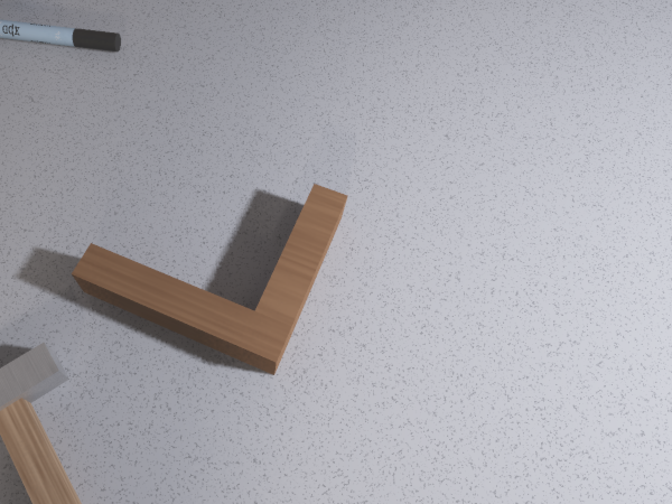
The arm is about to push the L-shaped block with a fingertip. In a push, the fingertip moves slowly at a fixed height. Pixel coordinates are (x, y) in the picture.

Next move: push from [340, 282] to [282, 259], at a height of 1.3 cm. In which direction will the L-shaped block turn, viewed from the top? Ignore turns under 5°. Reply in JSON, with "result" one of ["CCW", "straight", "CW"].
{"result": "CCW"}
